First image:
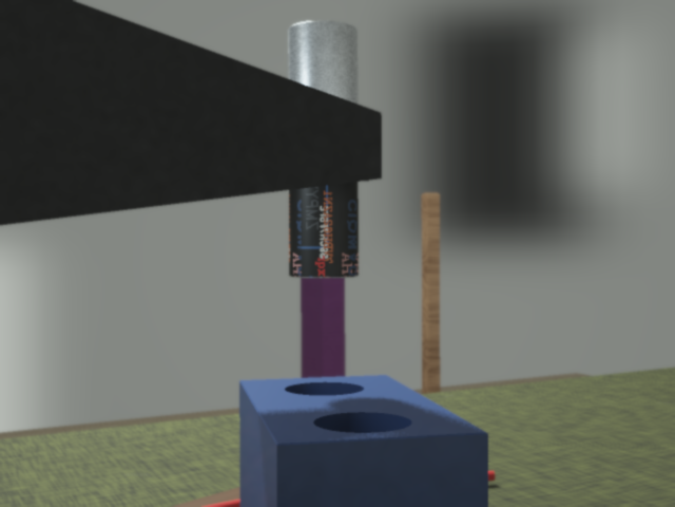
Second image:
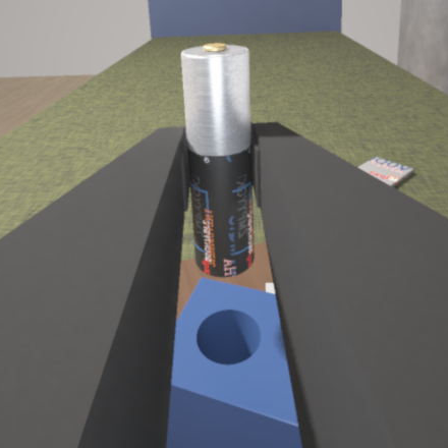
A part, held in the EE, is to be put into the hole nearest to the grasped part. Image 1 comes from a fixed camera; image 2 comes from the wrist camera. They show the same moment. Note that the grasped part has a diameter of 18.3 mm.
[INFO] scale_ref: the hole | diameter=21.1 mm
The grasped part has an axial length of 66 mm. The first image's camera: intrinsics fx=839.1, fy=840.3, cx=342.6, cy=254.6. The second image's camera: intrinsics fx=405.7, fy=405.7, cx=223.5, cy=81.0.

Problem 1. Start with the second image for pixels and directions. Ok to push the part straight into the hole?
Yes. It's lined up and straight, so push it straight in.

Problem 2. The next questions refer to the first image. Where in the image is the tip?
(323, 276)

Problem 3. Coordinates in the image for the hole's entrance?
(324, 388)

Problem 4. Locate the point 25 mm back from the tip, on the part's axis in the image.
(323, 181)

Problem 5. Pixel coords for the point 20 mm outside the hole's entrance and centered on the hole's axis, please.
(324, 312)

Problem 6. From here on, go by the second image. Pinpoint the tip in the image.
(224, 257)

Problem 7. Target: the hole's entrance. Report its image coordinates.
(228, 335)

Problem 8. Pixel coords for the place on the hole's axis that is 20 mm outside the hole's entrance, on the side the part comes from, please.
(226, 283)

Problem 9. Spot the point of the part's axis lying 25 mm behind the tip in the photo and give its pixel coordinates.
(221, 184)

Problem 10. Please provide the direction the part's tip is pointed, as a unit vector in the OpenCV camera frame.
[0.04, 0.97, 0.25]

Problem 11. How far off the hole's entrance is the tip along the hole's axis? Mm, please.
29.5 mm

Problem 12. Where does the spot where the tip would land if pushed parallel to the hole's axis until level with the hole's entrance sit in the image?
(228, 335)

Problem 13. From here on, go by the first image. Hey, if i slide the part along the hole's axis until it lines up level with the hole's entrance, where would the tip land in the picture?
(324, 388)
